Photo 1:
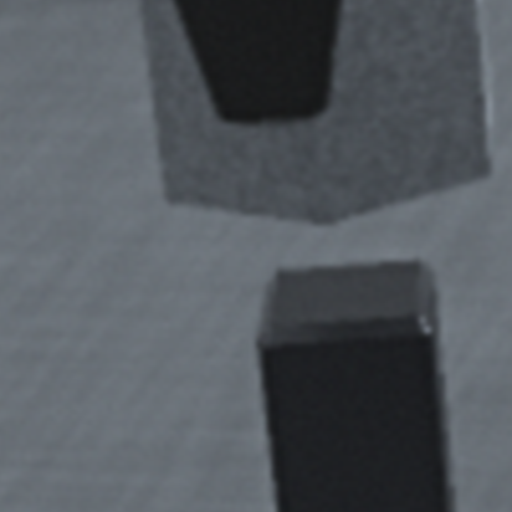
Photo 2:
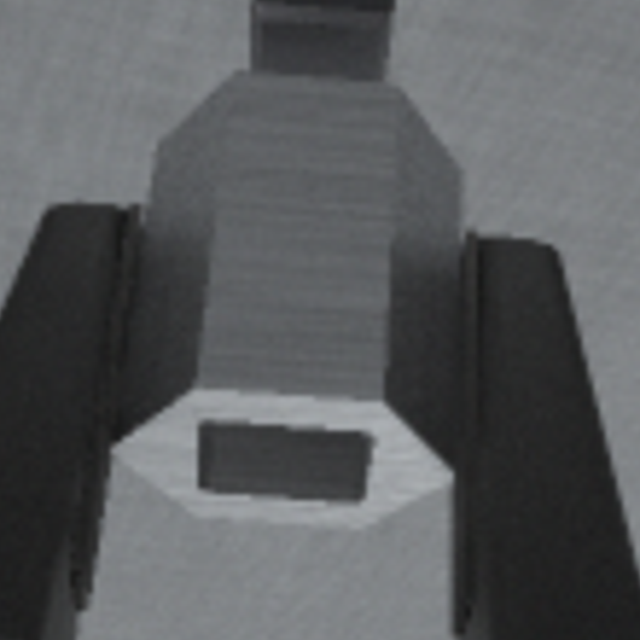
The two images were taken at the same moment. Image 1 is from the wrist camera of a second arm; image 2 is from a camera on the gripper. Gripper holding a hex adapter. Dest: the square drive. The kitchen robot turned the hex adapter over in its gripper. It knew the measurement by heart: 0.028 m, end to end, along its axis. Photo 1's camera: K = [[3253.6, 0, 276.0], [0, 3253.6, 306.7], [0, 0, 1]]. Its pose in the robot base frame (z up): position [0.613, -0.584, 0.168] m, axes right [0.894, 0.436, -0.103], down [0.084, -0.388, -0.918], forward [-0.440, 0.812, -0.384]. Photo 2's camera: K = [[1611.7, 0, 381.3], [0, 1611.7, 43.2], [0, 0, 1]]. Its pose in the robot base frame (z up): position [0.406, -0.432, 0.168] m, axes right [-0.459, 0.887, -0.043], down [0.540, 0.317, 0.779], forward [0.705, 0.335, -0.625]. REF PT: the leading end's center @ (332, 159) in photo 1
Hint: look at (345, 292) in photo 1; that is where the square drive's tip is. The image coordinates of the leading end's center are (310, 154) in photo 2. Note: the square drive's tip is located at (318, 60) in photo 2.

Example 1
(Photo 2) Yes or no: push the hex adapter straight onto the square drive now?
Yes. It's lined up and straight, so guide it straight on.
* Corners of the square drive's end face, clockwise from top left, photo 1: (277, 269), (420, 259), (417, 315), (268, 326)
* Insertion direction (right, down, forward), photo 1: [0.10, 0.92, 0.38]
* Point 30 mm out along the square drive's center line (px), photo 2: (292, 358)
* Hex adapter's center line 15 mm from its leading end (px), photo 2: (297, 307)
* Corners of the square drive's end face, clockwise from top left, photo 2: (260, 18), (382, 29), (372, 100), (258, 91)
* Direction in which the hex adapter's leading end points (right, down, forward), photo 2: [0.04, -0.78, 0.63]
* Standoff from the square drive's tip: 1.04 cm
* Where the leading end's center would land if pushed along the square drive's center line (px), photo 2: (318, 60)
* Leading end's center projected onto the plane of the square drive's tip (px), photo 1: (345, 292)
